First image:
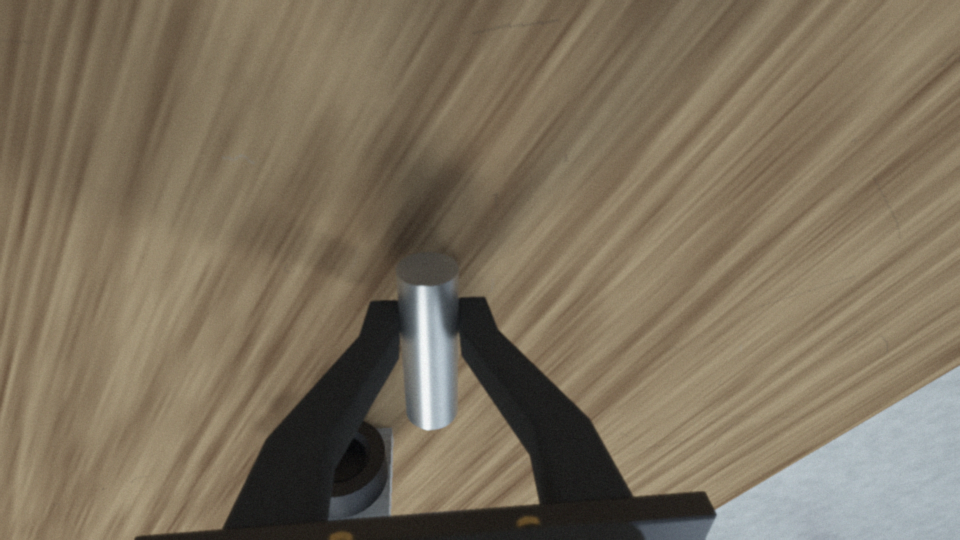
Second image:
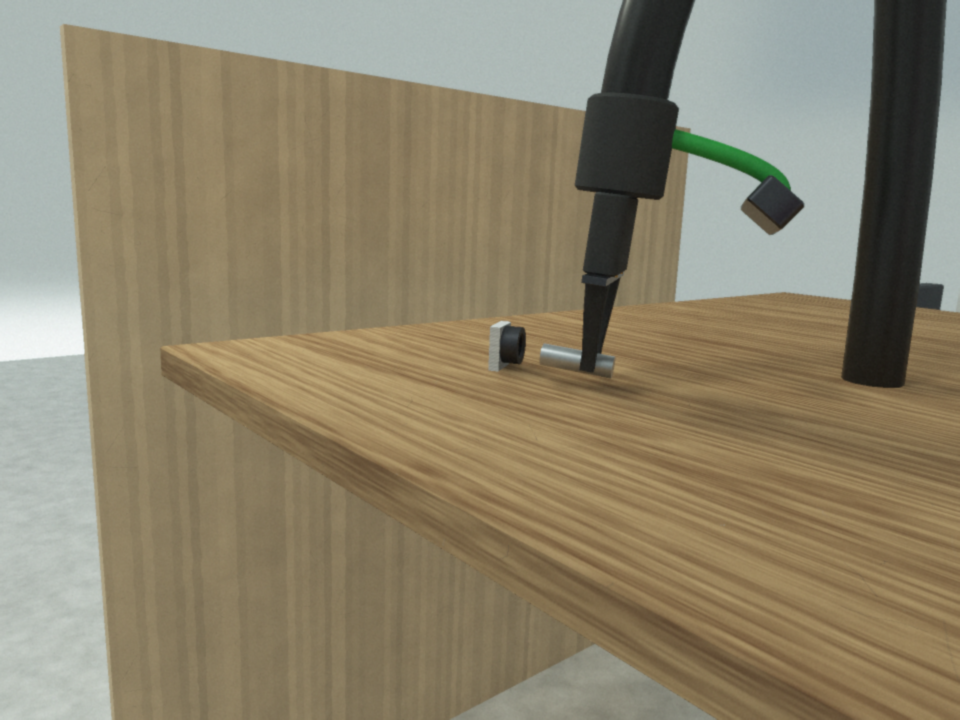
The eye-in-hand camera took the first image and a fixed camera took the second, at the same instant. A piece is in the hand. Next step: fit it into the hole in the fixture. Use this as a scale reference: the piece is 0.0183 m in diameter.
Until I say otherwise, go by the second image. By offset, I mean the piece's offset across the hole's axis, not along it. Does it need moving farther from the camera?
Yes.
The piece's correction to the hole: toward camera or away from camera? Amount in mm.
Away from camera, 35 mm.
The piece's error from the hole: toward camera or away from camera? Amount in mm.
Toward camera, 35 mm.
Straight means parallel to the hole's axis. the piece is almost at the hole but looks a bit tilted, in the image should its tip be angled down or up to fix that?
its tip should be angled down.
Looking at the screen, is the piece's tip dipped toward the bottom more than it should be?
No
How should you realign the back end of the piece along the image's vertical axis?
Tilt it up
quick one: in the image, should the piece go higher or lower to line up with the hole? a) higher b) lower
a
